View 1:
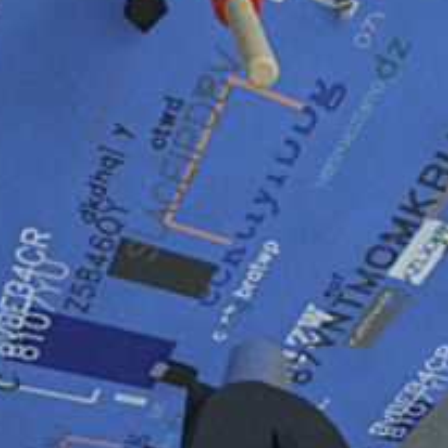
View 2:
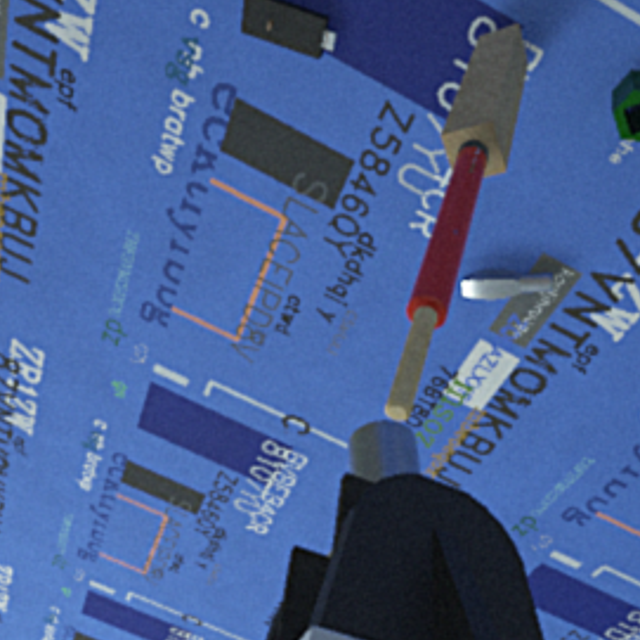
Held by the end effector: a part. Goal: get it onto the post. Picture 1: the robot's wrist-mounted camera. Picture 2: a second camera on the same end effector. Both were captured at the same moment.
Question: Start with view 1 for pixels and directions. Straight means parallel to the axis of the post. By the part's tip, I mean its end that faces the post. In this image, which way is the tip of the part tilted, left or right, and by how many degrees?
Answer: Right, 15 degrees
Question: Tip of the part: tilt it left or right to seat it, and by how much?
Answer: Left by 15°
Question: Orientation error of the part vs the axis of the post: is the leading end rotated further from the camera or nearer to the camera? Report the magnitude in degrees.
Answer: Further, 8°
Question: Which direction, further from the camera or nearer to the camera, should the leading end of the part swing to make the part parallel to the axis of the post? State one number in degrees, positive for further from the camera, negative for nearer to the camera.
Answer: -8
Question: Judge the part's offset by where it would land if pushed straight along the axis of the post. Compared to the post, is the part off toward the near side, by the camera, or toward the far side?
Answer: Toward the far side, 30 mm.
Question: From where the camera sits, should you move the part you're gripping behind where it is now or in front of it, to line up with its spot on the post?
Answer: In front
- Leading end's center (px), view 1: (258, 363)
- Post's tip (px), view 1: (262, 74)
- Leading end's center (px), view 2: (382, 442)
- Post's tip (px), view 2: (397, 413)
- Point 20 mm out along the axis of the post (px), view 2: (377, 479)
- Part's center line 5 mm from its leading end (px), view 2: (384, 467)
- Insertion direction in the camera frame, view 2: [0.19, -0.65, 0.73]
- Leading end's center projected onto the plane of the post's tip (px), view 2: (427, 293)
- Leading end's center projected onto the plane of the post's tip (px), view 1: (231, 225)
